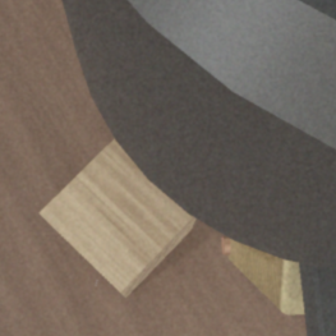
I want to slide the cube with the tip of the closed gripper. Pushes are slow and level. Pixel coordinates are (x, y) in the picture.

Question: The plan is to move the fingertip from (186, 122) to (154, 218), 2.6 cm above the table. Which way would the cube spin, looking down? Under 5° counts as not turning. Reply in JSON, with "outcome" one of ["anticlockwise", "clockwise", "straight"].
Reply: {"outcome": "clockwise"}
